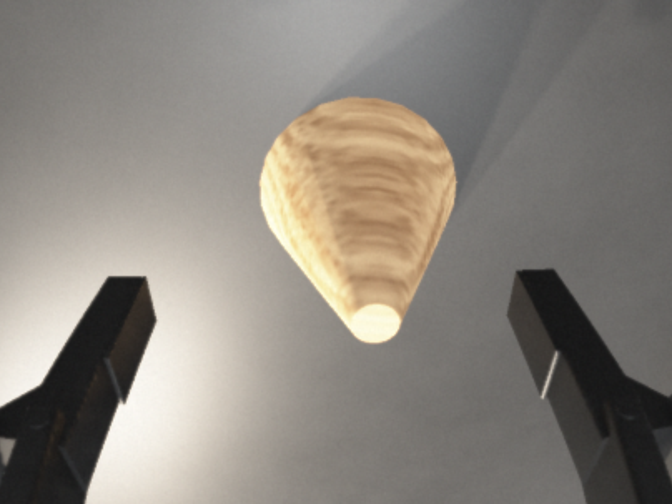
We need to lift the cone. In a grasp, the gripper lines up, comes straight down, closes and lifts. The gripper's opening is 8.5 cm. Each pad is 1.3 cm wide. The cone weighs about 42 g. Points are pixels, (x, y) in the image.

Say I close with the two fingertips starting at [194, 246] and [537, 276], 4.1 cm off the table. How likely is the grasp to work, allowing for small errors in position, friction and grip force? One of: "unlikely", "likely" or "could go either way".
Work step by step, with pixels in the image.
Way in: clear.
The fingers overlap it by 2.2 cm from their tips.
Width at the pads: 2.6 cm
Once gripped, the pads press on it about 20° from head-on.
Weight: about 42 g
Center of mass: [362, 221], 0.1 cm horizontally from the middle of where it's gripped
The pads can hold that.
Answer: likely
